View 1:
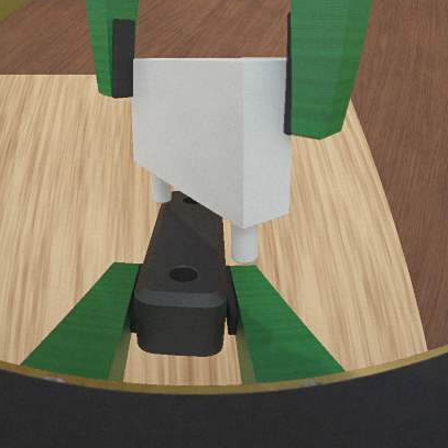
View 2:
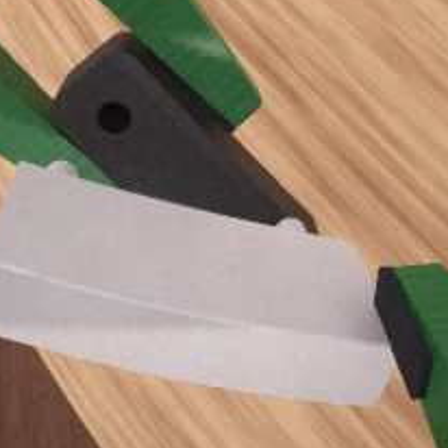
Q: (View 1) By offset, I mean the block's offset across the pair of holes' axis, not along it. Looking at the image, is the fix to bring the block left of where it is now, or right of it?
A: The fix is to bring it left.
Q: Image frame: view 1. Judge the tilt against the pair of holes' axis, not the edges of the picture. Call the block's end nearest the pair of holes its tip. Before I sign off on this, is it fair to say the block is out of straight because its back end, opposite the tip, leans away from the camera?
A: Yes
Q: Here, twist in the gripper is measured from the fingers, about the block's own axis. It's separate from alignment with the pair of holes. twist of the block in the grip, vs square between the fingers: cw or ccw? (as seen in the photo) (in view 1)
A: cw
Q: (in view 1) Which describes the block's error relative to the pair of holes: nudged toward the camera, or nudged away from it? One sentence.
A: It's nudged toward the camera.
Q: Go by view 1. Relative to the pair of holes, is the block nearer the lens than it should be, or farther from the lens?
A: Nearer
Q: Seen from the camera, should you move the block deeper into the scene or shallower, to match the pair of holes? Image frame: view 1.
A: Deeper
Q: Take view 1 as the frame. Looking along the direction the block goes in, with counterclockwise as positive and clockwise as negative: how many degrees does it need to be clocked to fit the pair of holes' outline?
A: -32°
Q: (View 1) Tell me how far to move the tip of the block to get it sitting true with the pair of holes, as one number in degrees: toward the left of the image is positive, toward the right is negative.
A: 3°
